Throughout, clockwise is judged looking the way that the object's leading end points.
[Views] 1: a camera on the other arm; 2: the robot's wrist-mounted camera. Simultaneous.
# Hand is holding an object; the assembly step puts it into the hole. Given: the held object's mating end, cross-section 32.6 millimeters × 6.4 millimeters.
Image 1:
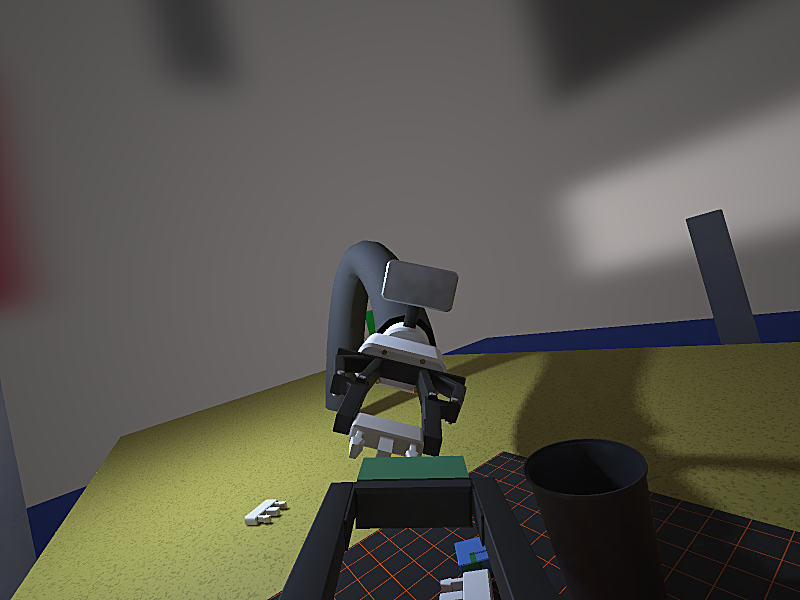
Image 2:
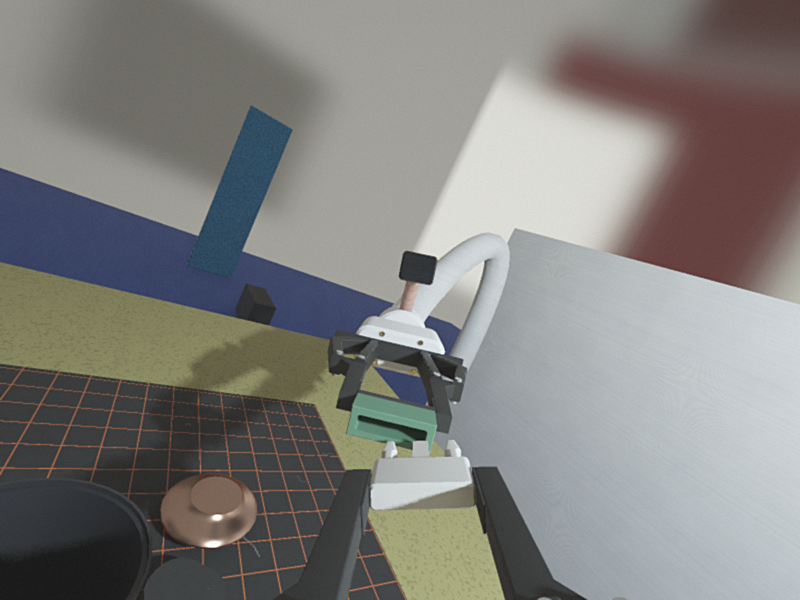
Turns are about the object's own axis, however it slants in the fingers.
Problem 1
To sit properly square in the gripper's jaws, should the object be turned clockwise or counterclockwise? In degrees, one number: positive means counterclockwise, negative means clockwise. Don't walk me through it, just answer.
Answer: 0

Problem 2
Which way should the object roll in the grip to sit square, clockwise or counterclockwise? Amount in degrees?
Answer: 0 deg
